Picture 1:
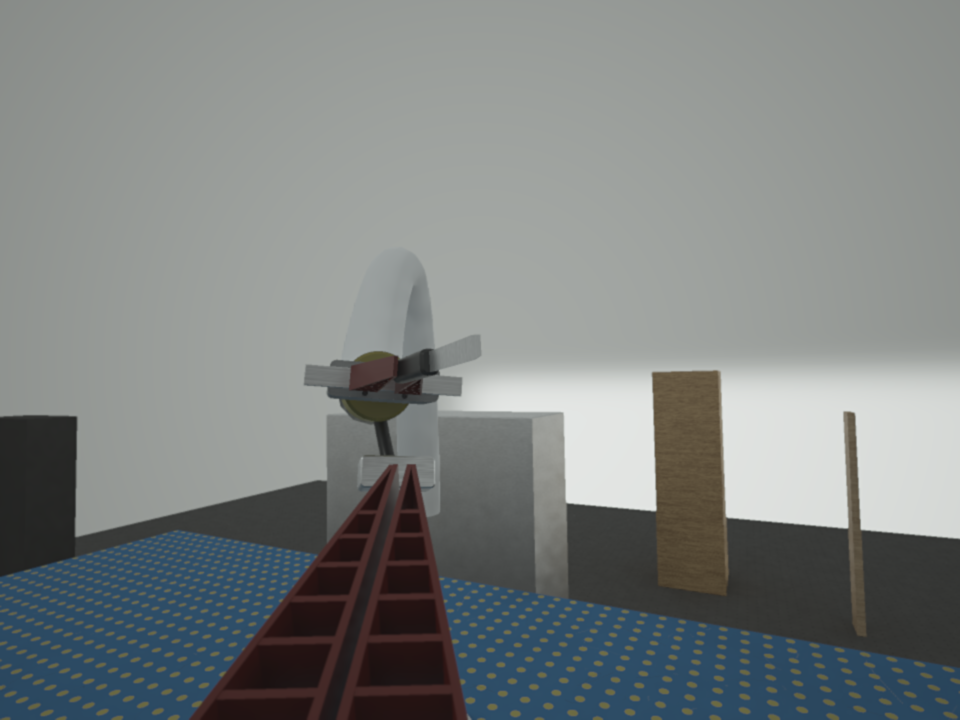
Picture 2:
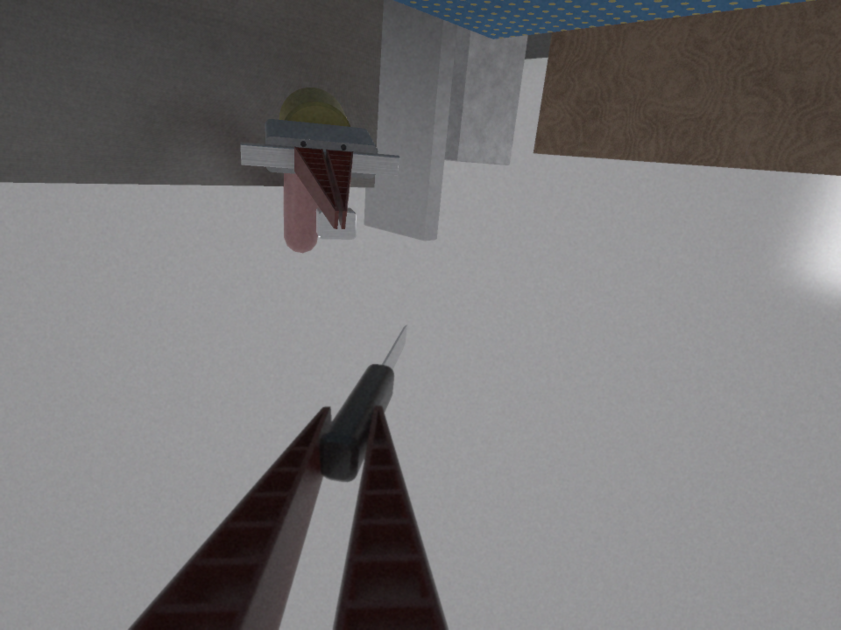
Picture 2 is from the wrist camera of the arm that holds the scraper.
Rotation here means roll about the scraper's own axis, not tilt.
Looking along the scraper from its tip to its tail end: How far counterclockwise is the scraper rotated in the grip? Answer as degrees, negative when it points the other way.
7

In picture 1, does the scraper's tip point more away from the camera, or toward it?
toward

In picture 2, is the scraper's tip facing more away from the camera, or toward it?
away

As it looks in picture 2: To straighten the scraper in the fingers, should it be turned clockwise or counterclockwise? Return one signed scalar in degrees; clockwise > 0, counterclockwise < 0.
-7

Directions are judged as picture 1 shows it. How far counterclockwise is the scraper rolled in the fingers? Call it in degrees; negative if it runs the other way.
7
